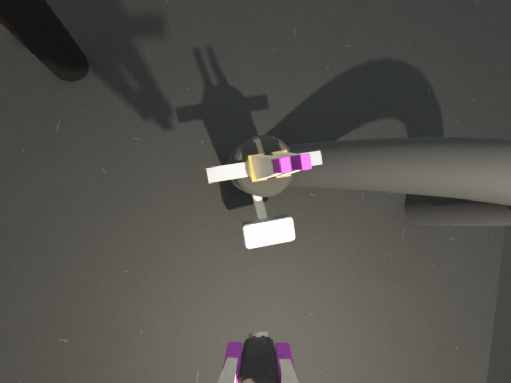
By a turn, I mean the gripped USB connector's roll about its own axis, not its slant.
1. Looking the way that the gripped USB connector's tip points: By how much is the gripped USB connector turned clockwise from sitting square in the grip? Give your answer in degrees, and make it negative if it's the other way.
-5
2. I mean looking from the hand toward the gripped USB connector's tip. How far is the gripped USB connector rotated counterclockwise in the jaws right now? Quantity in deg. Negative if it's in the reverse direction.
5
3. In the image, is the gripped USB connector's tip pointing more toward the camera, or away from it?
away
